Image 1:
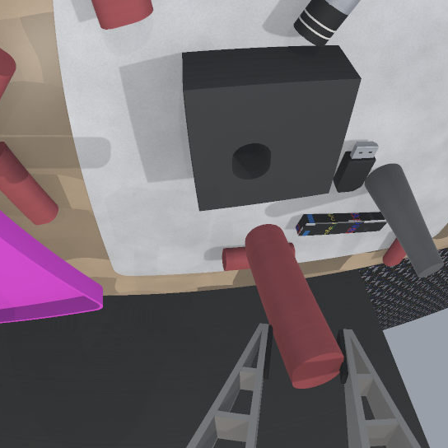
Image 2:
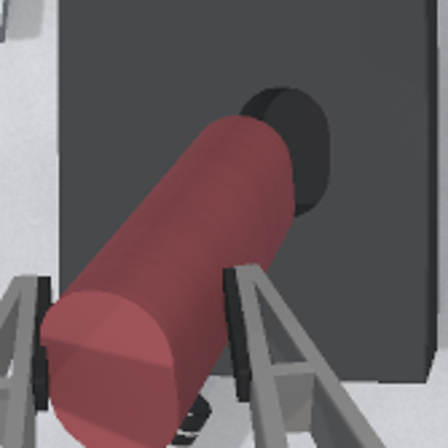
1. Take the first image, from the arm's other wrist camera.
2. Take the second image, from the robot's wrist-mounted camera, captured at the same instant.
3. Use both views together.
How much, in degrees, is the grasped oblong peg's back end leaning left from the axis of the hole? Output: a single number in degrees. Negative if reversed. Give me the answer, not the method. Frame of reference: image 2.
2
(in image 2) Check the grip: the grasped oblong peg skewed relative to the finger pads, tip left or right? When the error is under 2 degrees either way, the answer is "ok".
Right
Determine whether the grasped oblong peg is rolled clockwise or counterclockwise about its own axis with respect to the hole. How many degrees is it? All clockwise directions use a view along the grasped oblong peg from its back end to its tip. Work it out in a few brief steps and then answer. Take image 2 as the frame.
Across its tip, its midline runs from (195,183) to (293,184)
Matched to the hole, that would run from (195,182) to (293,185)
So it's rolled about 1° counterclockwise
=> Counterclockwise, 1 degree
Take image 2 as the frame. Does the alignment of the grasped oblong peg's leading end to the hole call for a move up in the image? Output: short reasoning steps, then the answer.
Tip at (243,184), hole at (281,153)
Gap along the axis ≈ 39.4 mm
Pushed straight in, it lands at (298,162)
Its miss has a component of 8.9 px down in the image
Scale that way ≈ 6.03 px/mm
Offset = 8.9 / 6.03 = 1.5 mm
=> Yes
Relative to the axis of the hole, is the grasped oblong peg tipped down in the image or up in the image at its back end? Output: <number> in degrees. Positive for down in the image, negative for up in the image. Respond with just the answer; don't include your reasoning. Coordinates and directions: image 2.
17
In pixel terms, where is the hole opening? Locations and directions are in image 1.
(251,162)
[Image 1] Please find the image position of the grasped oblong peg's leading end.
(264,245)
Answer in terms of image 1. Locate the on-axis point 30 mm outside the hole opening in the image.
(266,223)
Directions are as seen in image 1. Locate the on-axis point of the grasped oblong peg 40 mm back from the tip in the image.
(304,342)
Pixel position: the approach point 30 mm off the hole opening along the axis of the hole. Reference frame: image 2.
(239,167)
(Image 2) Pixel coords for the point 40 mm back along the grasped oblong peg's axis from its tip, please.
(142,331)
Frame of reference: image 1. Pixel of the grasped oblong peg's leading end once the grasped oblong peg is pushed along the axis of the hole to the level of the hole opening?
(244,160)
